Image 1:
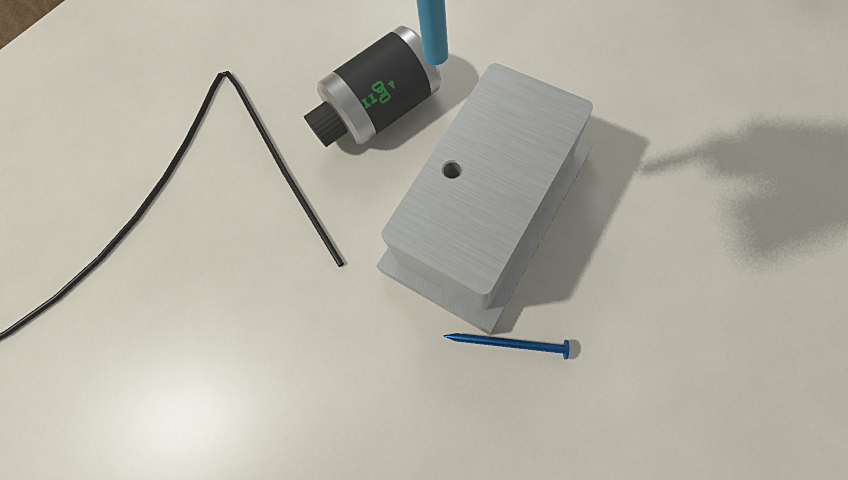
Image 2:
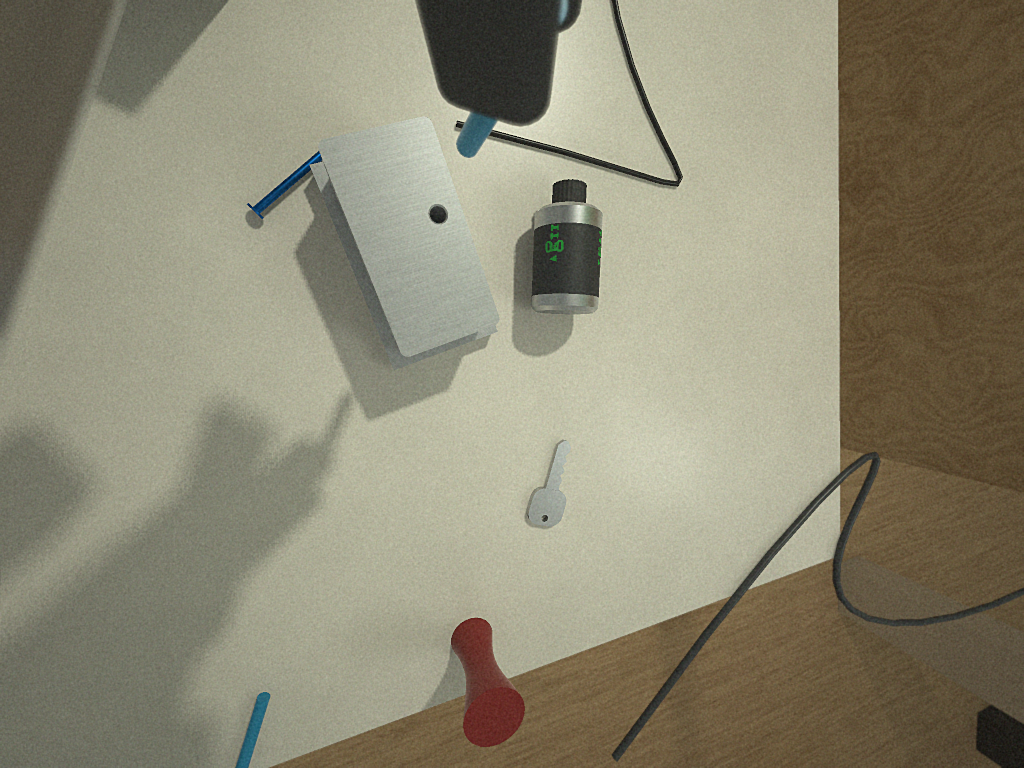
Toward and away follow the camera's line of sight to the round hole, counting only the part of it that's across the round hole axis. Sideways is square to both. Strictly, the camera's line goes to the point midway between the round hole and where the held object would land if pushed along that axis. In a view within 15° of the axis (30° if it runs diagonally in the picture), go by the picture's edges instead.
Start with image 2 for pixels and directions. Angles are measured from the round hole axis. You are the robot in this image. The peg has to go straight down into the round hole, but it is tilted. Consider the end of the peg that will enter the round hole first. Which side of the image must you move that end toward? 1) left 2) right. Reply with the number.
2
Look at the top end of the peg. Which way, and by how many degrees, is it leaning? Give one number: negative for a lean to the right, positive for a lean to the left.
-3°
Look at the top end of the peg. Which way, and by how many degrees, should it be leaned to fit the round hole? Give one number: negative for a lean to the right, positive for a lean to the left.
+3°
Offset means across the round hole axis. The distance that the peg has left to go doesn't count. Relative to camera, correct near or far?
Near
